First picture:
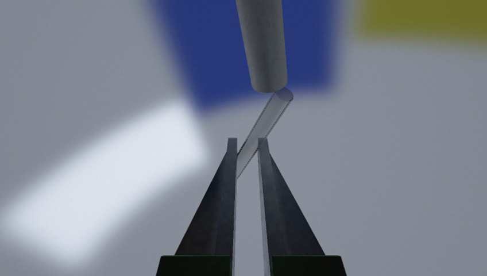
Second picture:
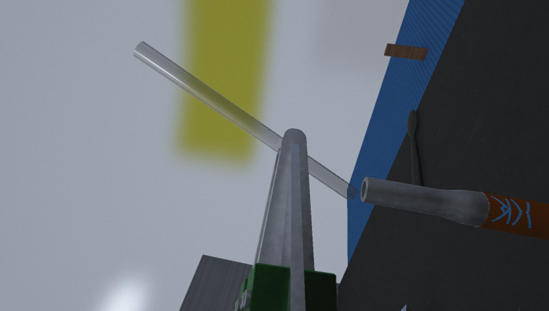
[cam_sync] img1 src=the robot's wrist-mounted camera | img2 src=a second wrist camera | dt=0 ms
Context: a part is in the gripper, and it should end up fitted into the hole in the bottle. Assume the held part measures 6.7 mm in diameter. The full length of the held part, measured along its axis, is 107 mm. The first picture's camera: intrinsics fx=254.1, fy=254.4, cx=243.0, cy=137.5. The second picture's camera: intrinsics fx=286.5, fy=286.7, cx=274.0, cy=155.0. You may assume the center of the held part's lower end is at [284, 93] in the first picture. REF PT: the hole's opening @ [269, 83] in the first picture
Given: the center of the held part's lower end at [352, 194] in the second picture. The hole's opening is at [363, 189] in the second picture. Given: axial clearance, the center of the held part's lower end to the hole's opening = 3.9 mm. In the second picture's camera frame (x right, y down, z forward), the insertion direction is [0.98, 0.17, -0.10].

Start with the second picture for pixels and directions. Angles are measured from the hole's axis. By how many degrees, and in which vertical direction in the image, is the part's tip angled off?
22° down
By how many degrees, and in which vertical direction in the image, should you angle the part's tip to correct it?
22° up
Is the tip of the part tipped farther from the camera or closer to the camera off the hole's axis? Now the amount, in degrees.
22° farther
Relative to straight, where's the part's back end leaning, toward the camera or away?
It's leaning toward the camera.
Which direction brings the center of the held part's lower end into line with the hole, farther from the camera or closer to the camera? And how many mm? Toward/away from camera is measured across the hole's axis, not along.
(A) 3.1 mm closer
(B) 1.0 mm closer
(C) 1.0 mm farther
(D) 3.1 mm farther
A
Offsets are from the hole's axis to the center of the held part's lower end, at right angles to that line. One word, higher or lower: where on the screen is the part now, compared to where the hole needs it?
lower
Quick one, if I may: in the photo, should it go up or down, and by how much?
Up, 3.3 mm
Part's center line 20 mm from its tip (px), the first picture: [261, 129]
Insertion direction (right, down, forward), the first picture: [-0.18, -0.71, -0.68]
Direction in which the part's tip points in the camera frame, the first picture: [0.32, -0.56, -0.77]
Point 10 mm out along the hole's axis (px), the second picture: [341, 185]
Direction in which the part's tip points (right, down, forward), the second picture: [0.81, 0.54, 0.23]
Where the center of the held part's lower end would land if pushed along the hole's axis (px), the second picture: [361, 196]
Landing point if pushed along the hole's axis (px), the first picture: [283, 83]
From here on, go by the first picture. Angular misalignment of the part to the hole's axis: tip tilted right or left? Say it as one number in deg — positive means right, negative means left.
29
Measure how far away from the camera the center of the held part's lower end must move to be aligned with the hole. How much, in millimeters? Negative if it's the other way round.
1.2
